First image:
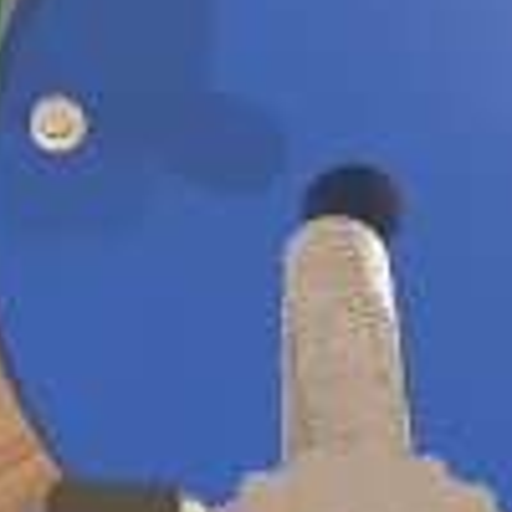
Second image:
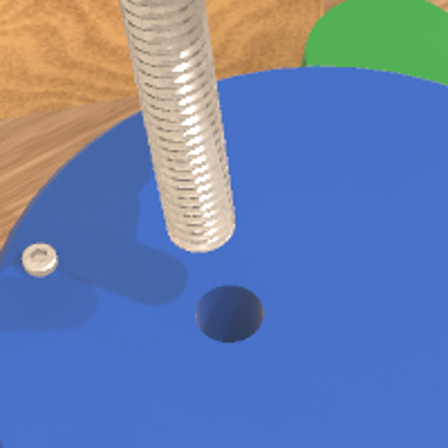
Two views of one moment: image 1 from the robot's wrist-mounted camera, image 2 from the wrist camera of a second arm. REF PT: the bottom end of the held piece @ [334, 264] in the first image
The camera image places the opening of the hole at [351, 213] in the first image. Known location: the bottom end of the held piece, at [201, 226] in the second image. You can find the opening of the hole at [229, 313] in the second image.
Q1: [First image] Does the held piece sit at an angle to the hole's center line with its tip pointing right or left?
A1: Right
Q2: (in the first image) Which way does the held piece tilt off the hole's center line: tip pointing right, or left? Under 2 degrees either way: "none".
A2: Right
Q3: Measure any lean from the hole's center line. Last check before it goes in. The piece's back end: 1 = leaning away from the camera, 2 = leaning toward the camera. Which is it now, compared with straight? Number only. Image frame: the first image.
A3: 2
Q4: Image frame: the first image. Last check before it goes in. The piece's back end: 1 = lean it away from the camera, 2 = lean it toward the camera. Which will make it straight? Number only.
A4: 1
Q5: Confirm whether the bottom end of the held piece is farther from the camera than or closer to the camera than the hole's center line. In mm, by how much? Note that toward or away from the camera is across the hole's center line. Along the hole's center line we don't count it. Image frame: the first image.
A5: 4 mm closer
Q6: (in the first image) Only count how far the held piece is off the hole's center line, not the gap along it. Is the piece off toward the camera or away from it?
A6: toward
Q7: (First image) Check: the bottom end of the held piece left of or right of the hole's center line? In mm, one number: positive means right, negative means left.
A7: -3
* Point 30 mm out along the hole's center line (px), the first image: [384, 351]
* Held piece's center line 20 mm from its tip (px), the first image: [340, 362]
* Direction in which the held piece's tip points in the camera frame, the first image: [0.08, -0.49, 0.87]
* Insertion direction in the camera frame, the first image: [0.01, -0.51, 0.86]
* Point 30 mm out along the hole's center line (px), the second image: [222, 186]
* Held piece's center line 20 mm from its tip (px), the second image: [184, 128]
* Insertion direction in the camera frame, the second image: [0.01, 0.45, 0.89]
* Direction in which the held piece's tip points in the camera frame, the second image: [0.07, 0.47, 0.88]
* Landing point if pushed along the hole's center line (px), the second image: [207, 298]
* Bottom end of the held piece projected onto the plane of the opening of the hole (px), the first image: [318, 187]
